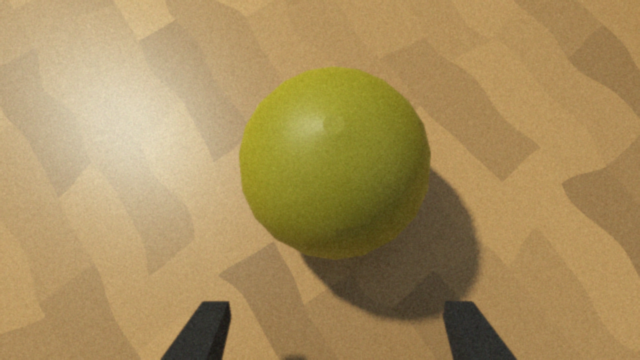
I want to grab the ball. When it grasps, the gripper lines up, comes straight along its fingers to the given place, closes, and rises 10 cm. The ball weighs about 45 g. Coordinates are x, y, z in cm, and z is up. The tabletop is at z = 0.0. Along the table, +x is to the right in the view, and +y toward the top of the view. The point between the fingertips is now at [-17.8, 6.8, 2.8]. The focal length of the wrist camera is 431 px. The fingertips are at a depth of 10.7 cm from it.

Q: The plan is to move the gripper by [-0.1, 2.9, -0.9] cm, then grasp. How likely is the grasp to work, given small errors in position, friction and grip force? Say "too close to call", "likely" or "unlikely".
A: too close to call
